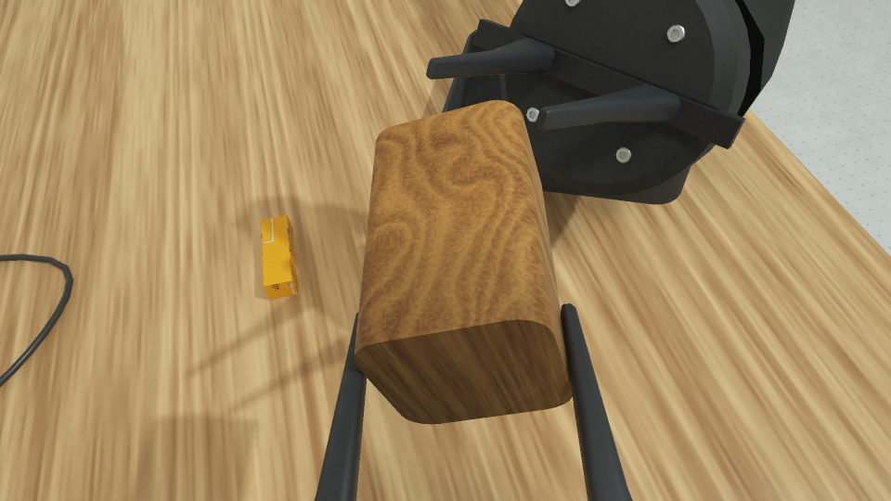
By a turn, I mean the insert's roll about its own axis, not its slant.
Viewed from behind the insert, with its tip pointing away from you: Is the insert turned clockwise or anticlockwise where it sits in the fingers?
anticlockwise
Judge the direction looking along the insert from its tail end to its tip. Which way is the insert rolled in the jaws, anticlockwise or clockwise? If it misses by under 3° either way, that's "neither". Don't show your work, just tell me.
anticlockwise
